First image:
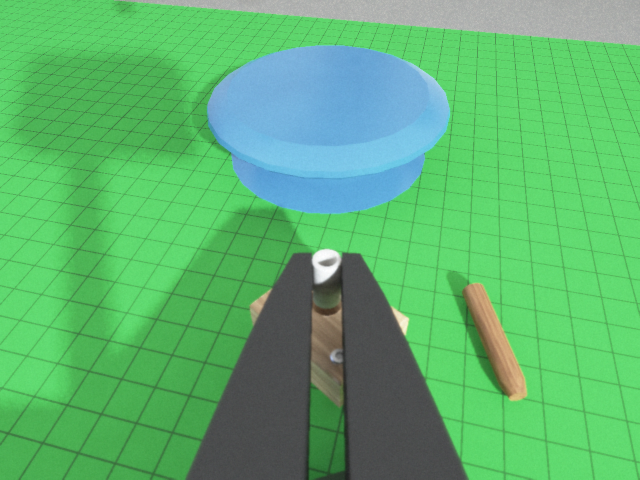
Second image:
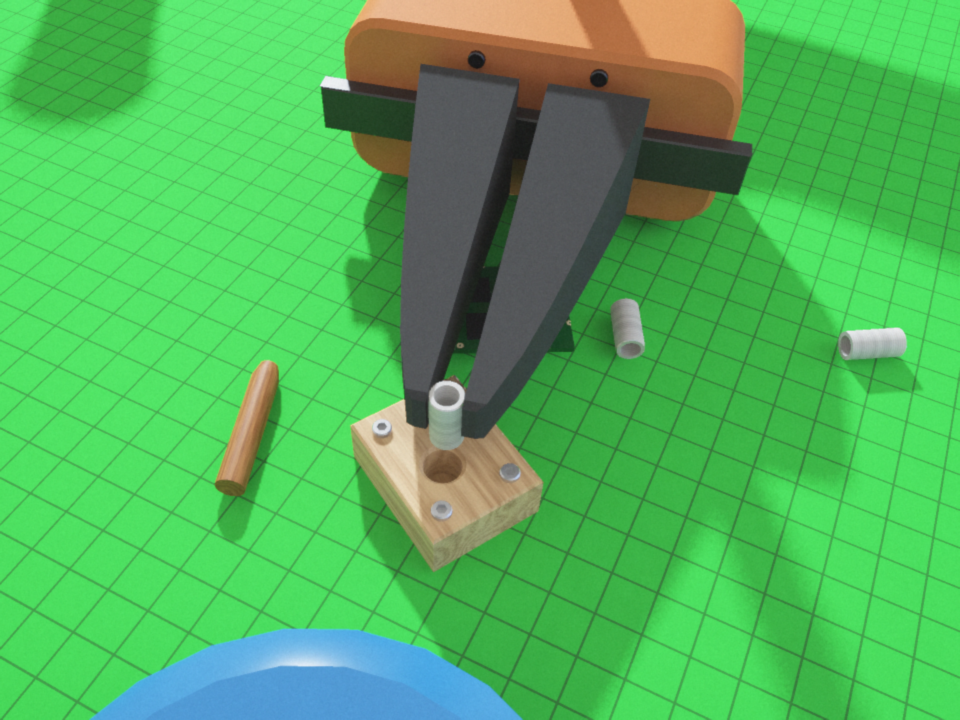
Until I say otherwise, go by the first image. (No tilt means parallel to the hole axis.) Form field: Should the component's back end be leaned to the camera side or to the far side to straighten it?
The back end should be leaned 3° to the camera side.

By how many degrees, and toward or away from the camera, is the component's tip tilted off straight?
3 degrees, toward the camera.

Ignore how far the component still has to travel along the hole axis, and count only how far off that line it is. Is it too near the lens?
Yes

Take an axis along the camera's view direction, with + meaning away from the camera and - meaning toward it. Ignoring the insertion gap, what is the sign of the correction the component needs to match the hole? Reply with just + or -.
+
